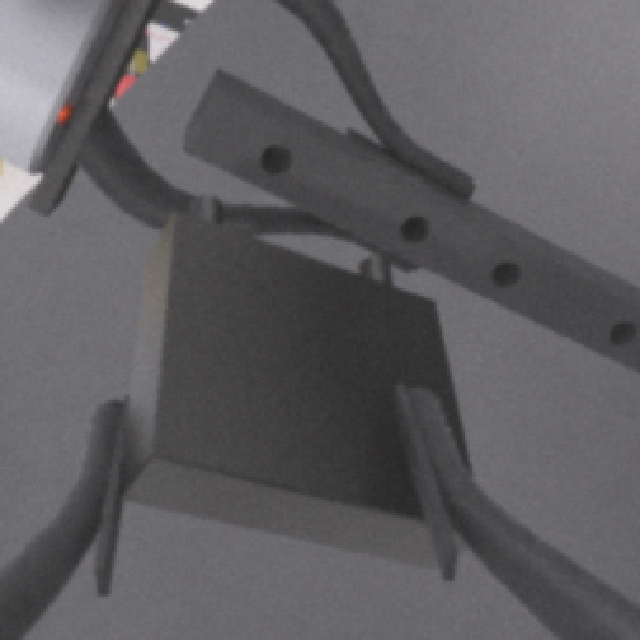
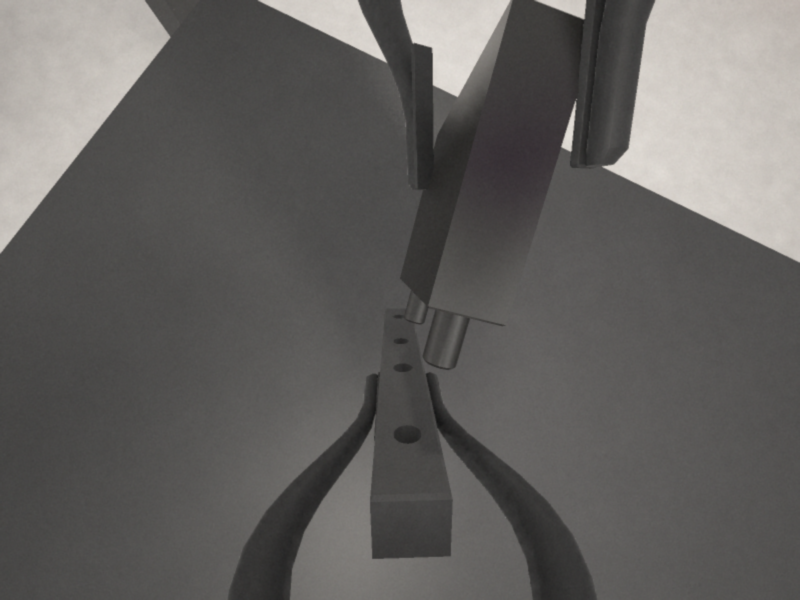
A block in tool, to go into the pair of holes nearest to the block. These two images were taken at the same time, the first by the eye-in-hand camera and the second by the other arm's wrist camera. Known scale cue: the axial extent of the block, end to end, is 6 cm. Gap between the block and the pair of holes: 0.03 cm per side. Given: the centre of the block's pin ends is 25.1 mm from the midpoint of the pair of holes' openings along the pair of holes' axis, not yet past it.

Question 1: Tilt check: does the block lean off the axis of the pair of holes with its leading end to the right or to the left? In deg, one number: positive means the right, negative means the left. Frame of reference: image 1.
6
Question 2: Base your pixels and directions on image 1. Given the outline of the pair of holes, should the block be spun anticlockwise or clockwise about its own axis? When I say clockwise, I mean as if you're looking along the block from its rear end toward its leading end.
Clockwise
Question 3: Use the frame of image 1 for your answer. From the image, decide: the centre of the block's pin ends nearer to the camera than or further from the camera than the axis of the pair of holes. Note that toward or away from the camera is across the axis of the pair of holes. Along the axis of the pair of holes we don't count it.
Nearer
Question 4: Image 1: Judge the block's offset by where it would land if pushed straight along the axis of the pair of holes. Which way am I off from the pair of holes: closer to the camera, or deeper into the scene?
Closer to the camera.
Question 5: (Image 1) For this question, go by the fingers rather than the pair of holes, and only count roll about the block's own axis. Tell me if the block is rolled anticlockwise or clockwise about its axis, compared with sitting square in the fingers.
Clockwise
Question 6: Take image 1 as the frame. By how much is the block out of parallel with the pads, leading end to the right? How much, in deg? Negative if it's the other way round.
2
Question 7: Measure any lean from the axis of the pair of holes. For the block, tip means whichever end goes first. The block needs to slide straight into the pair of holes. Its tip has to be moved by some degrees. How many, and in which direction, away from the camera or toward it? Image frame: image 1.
16 degrees, away from the camera.
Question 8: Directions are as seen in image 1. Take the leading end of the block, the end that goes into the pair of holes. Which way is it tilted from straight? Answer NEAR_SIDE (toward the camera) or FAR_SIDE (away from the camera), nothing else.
NEAR_SIDE
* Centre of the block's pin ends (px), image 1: (293, 236)
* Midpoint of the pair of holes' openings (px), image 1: (347, 195)
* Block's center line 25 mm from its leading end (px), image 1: (298, 334)
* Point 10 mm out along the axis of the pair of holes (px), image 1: (353, 215)
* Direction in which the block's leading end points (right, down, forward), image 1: [-0.01, -0.69, 0.72]
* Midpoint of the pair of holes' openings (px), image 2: (404, 394)
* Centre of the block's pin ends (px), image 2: (423, 337)
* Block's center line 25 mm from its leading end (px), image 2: (449, 242)
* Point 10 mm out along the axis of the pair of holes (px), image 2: (404, 366)
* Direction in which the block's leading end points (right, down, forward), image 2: [-0.25, 0.96, 0.12]
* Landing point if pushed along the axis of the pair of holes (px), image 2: (422, 422)
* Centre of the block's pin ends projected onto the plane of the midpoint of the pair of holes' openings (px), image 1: (284, 184)
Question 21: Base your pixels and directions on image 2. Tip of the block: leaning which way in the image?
Left
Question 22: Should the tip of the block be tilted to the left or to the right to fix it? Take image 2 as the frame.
The tip should be tilted to the right.
